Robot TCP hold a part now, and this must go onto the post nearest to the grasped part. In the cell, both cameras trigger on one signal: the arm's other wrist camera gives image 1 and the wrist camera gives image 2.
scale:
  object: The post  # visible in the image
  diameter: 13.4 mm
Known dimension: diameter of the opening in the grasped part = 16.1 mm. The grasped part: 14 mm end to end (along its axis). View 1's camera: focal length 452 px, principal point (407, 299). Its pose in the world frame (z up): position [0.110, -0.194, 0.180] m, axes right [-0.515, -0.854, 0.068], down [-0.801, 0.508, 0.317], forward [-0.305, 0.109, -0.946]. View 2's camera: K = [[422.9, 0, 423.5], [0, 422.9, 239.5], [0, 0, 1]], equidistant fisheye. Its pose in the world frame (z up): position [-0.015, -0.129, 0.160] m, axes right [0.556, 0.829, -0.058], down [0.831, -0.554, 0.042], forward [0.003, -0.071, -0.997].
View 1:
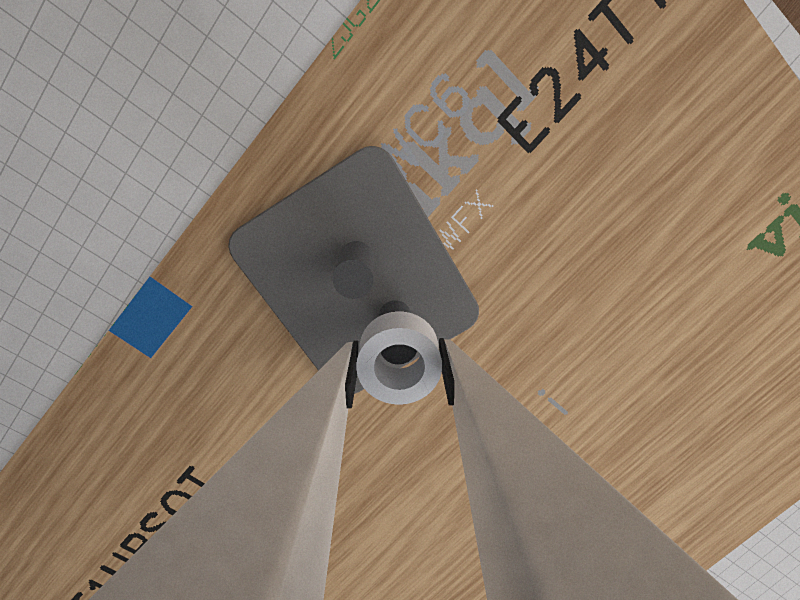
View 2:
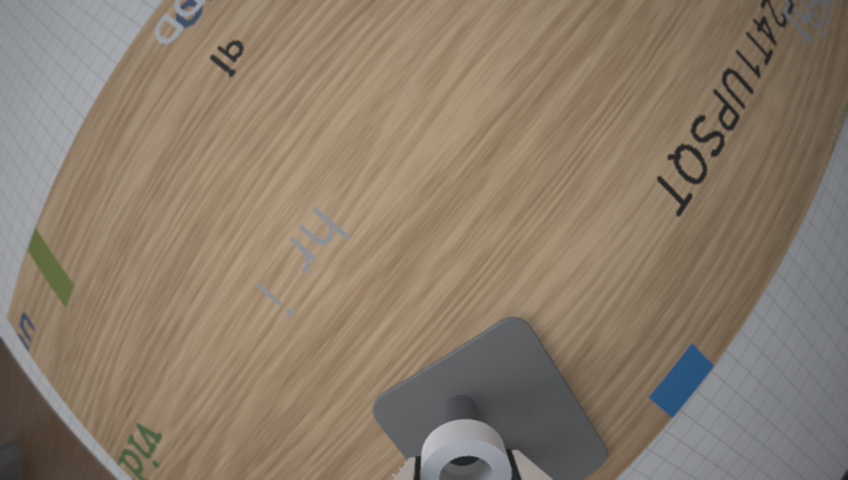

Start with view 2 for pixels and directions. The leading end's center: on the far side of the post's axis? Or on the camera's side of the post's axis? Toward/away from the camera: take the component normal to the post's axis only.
far side
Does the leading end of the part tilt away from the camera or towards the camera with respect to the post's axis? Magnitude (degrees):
1 deg away
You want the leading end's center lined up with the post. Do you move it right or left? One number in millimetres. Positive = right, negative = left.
0.0
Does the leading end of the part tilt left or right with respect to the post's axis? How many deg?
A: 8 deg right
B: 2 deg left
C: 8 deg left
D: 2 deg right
B
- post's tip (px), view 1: (398, 347)
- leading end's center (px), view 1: (398, 347)
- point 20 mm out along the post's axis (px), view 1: (402, 374)
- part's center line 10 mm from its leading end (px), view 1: (399, 361)
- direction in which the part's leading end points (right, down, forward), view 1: [-0.03, -0.34, 0.94]
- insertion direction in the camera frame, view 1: [-0.07, -0.32, 0.95]
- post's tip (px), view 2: (462, 449)
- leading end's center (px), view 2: (463, 455)
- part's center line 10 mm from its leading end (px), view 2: (465, 470)
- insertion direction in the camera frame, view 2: [0.06, -0.04, 1.00]
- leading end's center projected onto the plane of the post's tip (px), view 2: (463, 451)
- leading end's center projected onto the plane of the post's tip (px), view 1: (398, 345)
